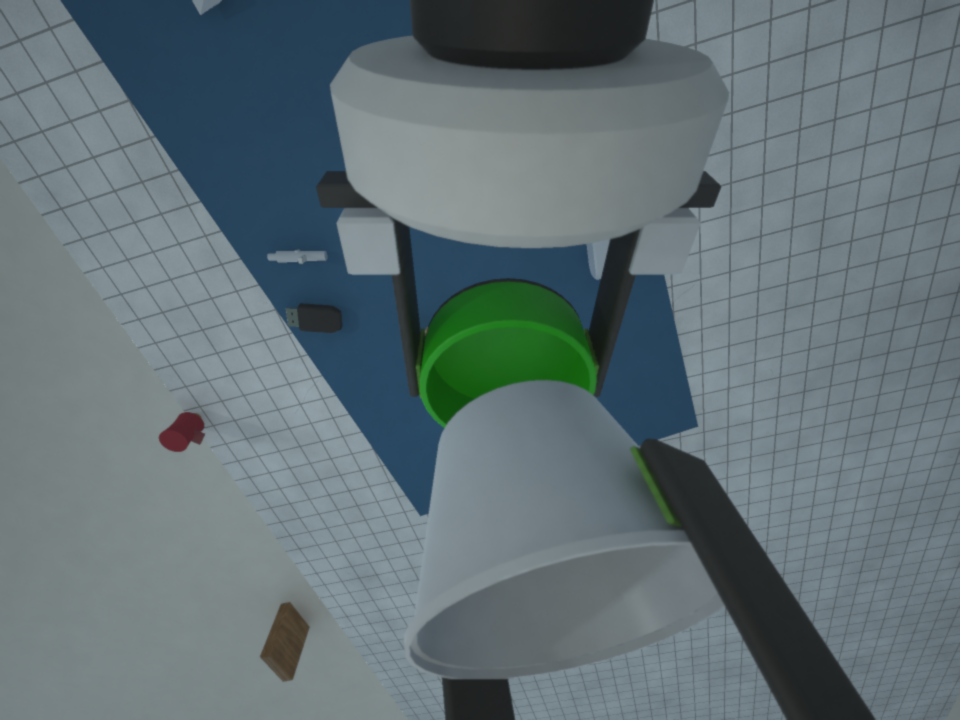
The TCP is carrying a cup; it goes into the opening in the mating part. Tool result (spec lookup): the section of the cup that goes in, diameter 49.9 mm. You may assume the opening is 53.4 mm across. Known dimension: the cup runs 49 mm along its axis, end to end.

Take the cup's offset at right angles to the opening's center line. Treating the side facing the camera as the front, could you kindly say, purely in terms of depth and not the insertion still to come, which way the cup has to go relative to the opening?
Toward the front
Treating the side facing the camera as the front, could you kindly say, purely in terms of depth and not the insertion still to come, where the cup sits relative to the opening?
Behind it
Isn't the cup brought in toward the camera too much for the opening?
No
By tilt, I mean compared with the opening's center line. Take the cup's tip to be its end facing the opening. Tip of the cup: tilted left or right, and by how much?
Left by 9°
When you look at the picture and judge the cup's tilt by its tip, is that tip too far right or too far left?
The tip is too far left.
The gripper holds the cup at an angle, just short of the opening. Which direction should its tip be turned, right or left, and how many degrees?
Right, 9 degrees
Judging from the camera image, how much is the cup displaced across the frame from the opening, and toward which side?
3.3 mm toward the right
